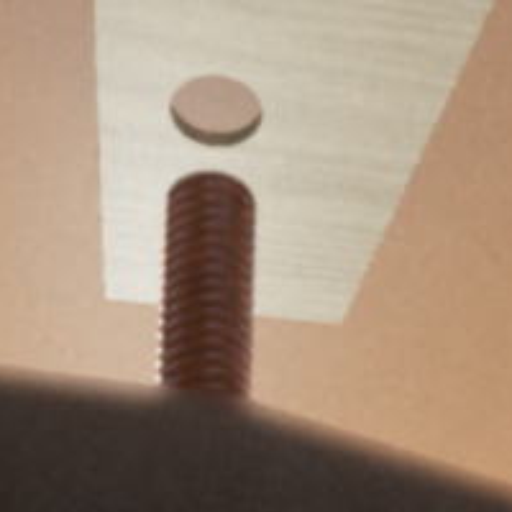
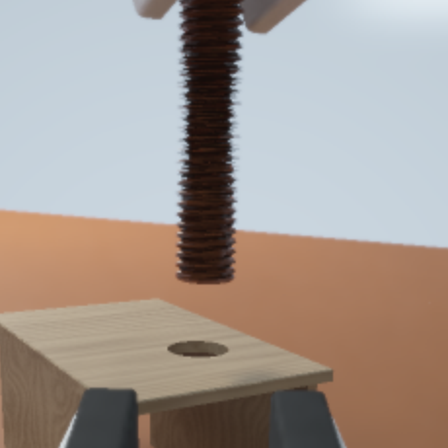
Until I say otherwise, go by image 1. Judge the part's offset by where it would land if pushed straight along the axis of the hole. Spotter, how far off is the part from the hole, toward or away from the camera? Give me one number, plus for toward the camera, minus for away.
+2.3 mm
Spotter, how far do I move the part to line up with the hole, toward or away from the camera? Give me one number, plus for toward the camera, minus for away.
-2.3 mm
